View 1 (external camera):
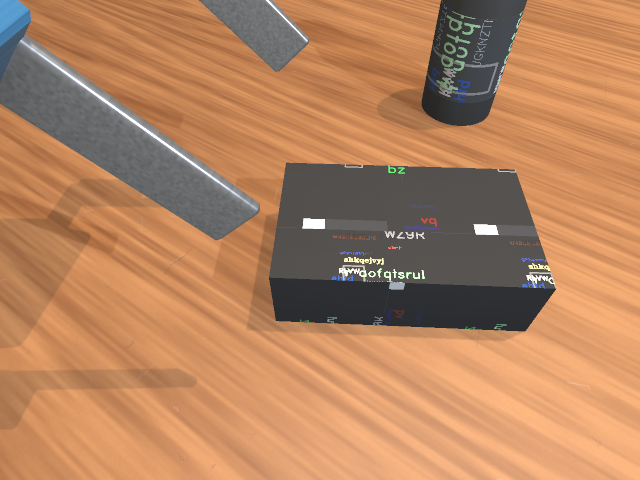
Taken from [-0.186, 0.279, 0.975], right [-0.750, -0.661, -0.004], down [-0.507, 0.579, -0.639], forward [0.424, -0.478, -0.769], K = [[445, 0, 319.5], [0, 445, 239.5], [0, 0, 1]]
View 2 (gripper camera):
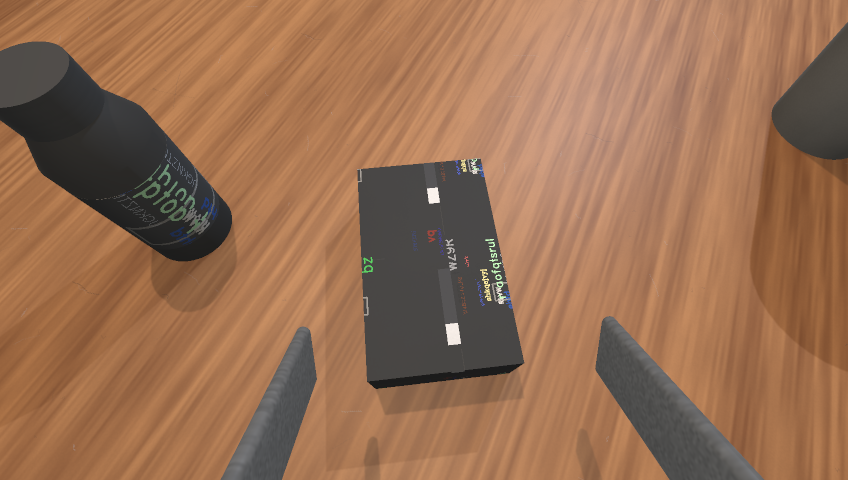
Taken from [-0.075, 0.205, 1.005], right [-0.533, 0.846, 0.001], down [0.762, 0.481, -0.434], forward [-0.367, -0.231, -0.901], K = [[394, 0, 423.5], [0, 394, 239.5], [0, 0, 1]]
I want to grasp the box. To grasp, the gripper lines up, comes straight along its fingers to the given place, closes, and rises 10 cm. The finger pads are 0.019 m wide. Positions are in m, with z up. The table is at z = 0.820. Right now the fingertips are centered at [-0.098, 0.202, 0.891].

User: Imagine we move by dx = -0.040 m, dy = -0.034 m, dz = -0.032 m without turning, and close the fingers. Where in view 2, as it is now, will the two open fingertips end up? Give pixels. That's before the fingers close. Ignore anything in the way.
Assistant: [331, 237] and [525, 231]

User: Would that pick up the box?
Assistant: No

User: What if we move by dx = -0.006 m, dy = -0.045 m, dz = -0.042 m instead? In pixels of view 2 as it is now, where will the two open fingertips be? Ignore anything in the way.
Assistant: [263, 298] and [458, 292]

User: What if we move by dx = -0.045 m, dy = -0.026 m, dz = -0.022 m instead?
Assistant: [350, 226] and [555, 220]

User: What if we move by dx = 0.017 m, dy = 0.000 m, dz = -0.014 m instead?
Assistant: [290, 410] and [557, 400]

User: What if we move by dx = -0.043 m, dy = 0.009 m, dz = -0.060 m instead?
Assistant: [423, 304] and [599, 298]

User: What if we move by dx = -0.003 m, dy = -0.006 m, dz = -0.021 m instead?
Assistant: [321, 347] and [558, 339]
